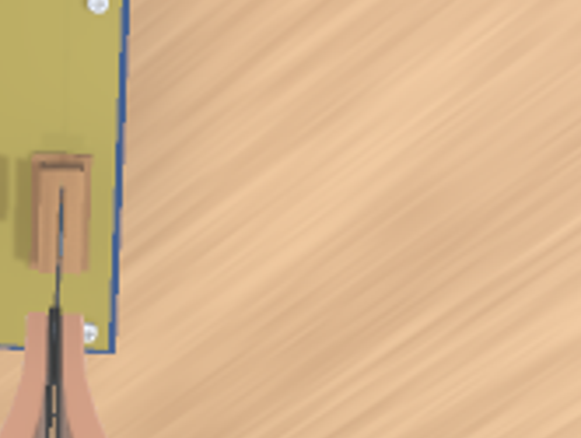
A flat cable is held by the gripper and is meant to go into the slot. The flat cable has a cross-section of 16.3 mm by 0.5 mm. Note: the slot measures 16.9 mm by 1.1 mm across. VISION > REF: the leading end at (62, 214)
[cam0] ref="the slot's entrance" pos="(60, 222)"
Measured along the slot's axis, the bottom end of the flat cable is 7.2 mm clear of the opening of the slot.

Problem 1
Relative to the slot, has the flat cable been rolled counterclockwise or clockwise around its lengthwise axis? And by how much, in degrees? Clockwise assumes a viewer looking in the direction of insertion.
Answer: counterclockwise, 0.5 deg

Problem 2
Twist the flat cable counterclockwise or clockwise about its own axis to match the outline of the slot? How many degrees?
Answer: clockwise, 0.5 deg

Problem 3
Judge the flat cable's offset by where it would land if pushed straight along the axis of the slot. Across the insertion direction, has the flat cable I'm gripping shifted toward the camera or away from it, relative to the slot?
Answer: It has shifted toward the camera.

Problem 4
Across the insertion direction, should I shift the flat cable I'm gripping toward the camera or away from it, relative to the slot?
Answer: I should shift it away from the camera.

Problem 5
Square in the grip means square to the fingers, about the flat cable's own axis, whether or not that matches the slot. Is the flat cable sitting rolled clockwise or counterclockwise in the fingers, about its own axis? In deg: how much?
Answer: 0.0 deg
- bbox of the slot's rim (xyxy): [57, 188, 63, 255]
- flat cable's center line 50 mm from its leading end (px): (55, 337)
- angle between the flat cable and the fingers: 1.3 deg
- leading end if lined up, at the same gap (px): (60, 235)
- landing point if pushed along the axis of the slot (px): (62, 202)
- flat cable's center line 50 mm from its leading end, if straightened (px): (61, 337)
